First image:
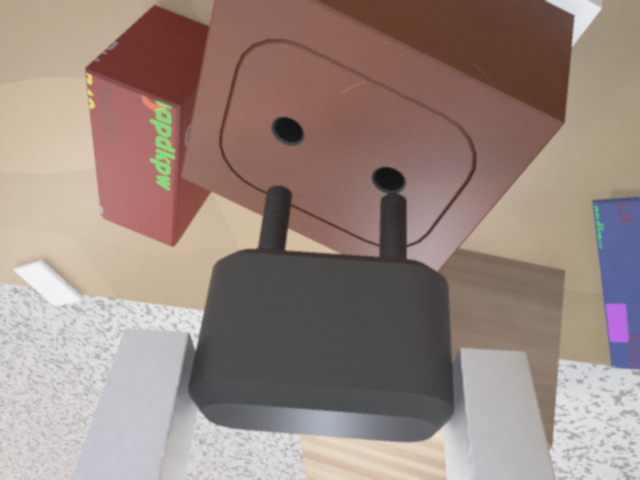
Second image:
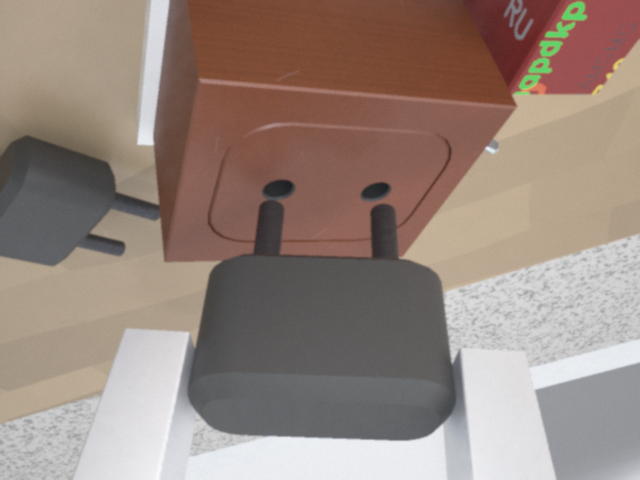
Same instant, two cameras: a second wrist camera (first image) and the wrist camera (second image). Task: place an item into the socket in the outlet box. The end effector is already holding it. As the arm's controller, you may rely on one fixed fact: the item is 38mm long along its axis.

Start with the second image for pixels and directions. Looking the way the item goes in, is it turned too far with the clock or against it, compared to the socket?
Against it
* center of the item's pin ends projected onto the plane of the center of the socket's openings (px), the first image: (346, 173)
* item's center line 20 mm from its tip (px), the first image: (328, 301)
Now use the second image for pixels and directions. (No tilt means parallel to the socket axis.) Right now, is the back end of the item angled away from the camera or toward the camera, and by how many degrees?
Toward the camera, 11 degrees
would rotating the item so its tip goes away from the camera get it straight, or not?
no
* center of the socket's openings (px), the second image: (328, 191)
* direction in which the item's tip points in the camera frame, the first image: [0.08, -0.83, 0.55]
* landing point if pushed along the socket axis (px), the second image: (320, 181)
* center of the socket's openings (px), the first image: (338, 156)
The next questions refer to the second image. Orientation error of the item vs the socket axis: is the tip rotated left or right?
right
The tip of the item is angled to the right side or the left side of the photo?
It is angled to the right side.
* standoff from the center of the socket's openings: 5.9 mm
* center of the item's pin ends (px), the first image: (336, 195)
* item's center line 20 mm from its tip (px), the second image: (324, 305)
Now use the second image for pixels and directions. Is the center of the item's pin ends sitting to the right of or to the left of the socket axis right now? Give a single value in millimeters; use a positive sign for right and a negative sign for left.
-1.0
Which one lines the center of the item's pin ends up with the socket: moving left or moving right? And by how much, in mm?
1.0 mm right
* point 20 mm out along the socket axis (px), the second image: (355, 287)
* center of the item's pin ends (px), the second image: (327, 208)
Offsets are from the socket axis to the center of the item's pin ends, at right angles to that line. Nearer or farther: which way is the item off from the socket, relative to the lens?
Nearer
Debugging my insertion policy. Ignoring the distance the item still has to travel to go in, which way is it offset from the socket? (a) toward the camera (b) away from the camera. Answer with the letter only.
a
